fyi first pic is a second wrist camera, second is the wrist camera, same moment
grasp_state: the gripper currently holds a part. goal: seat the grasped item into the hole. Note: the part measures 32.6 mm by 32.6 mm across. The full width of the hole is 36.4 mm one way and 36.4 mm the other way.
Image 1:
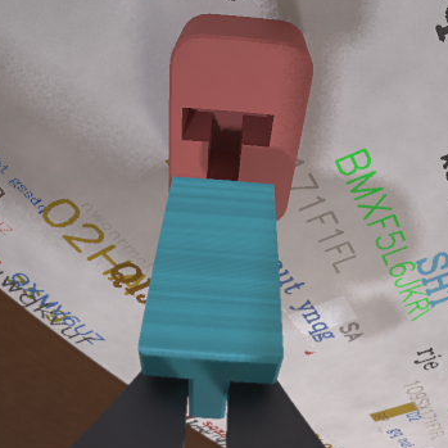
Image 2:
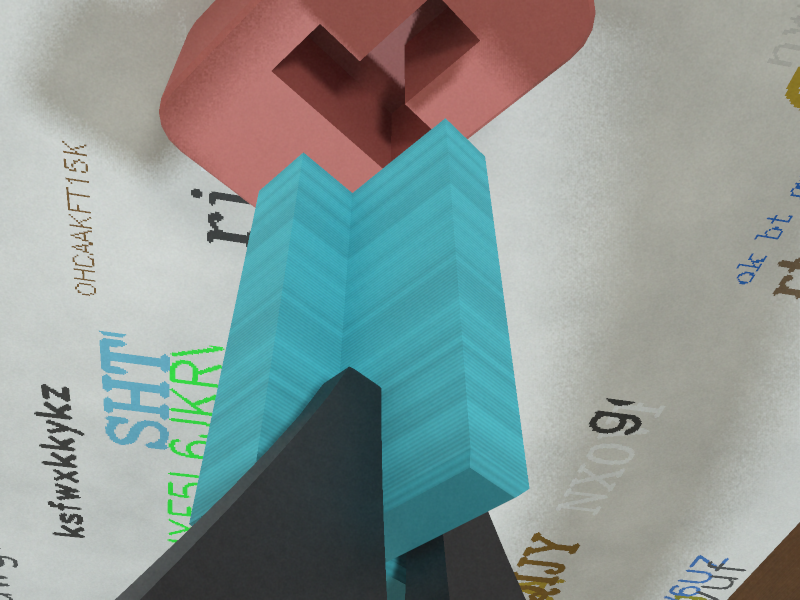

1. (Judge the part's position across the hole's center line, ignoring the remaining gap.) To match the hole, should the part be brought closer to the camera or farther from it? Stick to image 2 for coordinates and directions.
Farther
